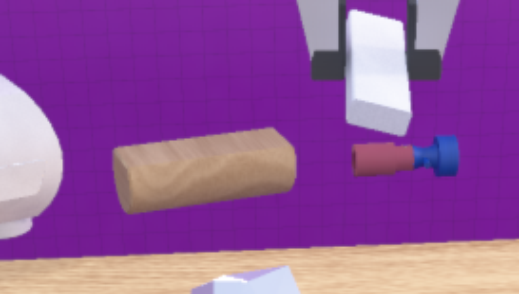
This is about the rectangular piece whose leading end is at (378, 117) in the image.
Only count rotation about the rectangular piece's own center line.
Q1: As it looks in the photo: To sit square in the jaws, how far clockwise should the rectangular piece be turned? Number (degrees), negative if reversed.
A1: -15
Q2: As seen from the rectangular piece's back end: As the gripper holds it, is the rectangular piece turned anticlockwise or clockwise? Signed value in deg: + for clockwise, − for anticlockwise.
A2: -15
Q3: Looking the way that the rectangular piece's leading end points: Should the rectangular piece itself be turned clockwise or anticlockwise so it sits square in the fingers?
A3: Clockwise
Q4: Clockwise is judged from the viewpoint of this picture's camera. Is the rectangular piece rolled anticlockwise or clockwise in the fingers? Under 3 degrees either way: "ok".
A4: Clockwise
